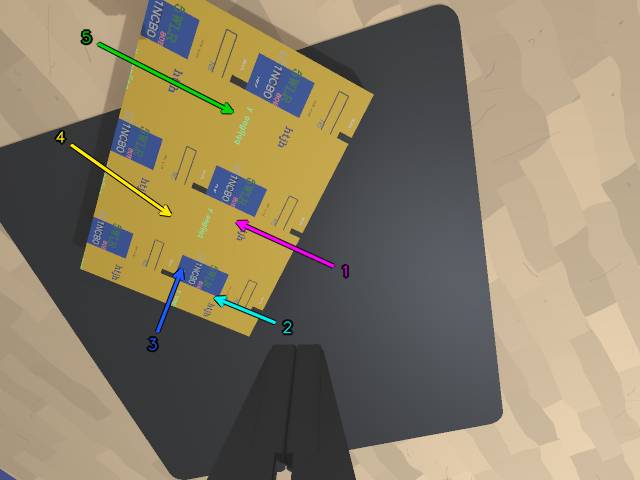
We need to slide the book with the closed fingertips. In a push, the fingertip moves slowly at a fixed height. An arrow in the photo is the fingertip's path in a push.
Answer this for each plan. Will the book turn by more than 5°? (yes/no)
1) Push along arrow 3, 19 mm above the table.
no
